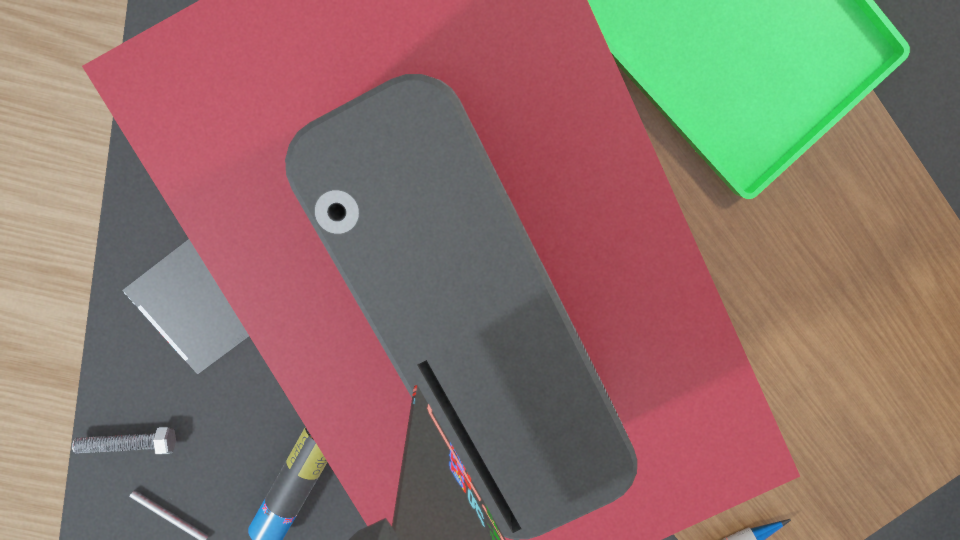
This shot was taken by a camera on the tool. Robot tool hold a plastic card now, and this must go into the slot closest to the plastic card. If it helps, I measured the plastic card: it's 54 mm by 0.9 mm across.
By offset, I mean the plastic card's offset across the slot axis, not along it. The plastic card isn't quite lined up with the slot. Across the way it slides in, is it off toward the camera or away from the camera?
away
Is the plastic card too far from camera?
Yes
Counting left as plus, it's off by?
1 mm
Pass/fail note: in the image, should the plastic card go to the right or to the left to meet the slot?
To the right
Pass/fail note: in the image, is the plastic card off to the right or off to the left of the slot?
Off to the left
